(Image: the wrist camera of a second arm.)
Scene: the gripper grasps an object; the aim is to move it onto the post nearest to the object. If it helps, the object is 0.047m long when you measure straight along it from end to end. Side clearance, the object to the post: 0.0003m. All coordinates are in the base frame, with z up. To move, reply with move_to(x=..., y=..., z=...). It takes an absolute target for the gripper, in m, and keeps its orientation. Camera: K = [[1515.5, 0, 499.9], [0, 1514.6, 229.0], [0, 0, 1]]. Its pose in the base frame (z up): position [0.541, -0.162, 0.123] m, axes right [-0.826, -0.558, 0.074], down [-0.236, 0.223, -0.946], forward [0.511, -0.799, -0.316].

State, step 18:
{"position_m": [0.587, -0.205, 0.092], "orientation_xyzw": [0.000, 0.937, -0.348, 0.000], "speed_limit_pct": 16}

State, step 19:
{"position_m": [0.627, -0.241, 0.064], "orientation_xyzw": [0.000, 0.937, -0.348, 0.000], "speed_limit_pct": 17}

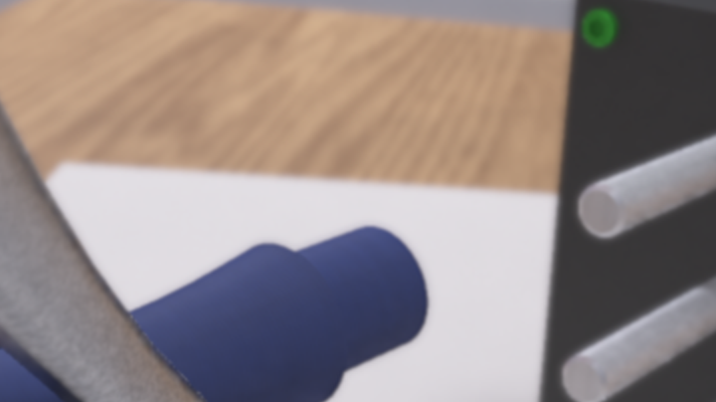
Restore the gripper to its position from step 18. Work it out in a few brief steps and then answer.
Now at [0.627, -0.241, 0.064]
Move by [-0.040, 0.036, 0.028]
x: 0.627 - 0.040 = 0.587
y: -0.241 + 0.036 = -0.205
z: 0.064 + 0.028 = 0.092
=> move_to(x=0.587, y=-0.205, z=0.092)
